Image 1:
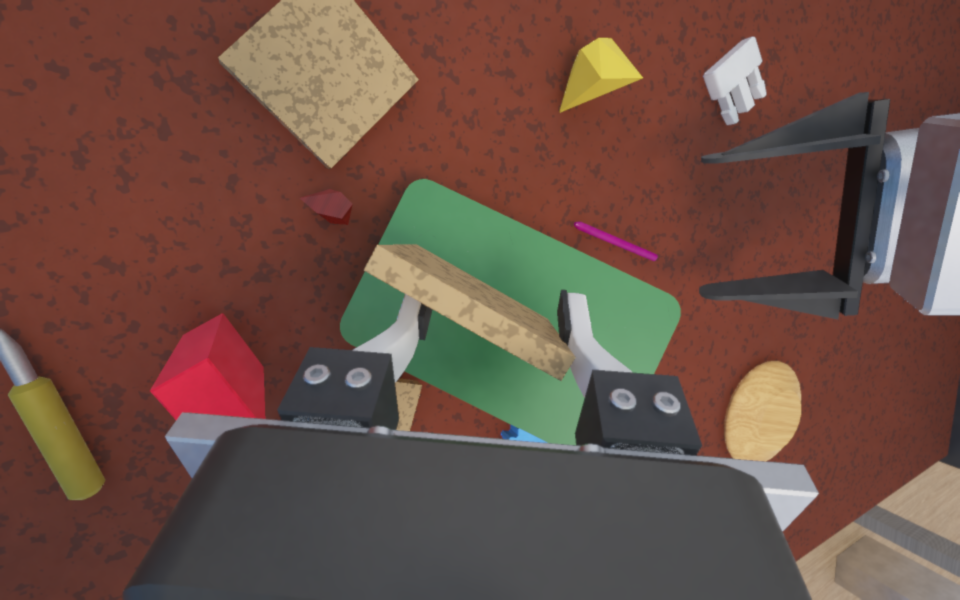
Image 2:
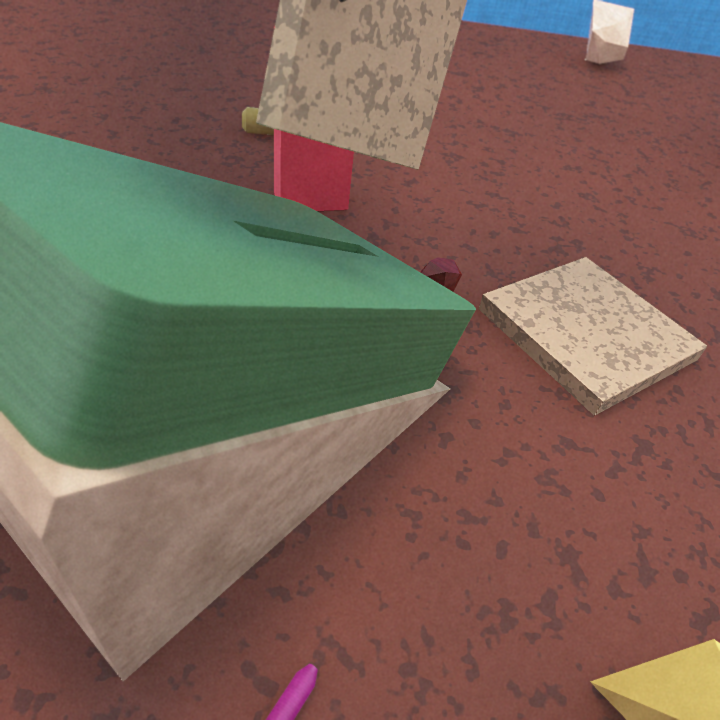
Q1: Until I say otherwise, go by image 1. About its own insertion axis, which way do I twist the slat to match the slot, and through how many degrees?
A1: Counterclockwise, through 4 degrees.
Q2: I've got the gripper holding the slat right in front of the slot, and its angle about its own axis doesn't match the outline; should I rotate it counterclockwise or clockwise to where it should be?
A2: Rotate it 4° counterclockwise.
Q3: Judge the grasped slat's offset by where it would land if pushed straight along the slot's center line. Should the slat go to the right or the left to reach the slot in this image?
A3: The left
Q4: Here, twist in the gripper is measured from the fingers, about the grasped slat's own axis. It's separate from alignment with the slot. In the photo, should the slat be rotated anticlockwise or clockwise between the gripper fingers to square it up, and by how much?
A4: It should be rotated 26° anticlockwise between the fingers.
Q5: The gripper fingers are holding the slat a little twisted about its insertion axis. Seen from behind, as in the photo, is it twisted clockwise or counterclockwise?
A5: Clockwise
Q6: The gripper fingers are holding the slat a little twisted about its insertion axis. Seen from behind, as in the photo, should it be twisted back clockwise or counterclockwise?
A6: Counterclockwise
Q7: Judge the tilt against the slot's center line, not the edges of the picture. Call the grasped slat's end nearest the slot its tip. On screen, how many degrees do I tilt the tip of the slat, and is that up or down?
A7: 10°, down
